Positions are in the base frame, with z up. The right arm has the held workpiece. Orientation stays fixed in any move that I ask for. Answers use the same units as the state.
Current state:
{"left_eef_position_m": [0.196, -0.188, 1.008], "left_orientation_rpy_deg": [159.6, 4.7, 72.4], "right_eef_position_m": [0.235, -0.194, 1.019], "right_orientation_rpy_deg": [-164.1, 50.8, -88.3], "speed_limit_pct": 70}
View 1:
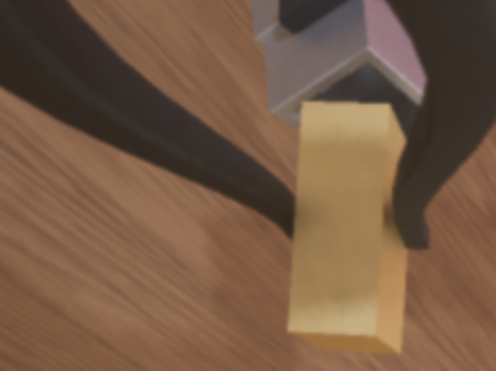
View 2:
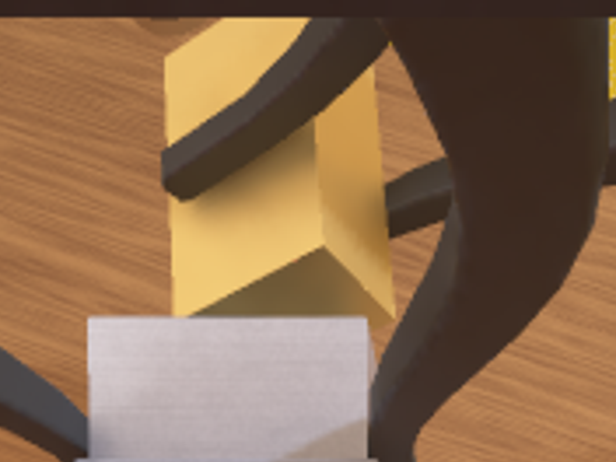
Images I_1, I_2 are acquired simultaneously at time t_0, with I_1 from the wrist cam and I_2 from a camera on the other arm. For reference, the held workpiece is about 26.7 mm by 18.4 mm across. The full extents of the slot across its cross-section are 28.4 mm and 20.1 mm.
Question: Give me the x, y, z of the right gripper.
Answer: [0.235, -0.194, 1.019]
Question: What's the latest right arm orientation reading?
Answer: [-164.1, 50.8, -88.3]
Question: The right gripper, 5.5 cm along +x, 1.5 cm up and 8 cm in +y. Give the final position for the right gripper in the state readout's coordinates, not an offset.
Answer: [0.290, -0.114, 1.034]
